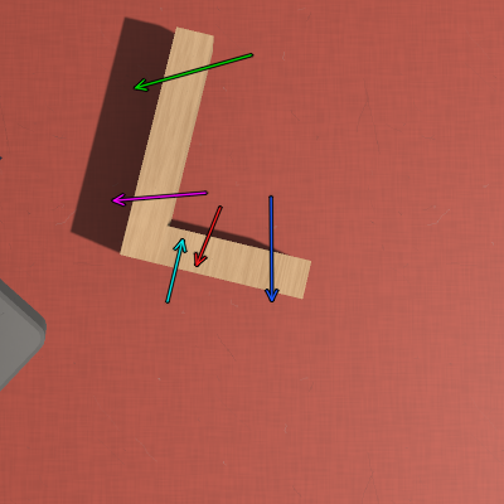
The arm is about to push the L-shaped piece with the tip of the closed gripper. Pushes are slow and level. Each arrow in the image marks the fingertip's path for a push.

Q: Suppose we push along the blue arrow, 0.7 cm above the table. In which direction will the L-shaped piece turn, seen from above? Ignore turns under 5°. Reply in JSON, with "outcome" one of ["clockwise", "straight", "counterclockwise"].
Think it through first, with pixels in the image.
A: The push goes from (271, 196) to (271, 300).
In the image, it goes mostly down.
The center of mass is at (193, 192).
The push's line passes right of the center of mass.
Pushing down, right of the center of mass, turns it clockwise.
Answer: {"outcome": "clockwise"}
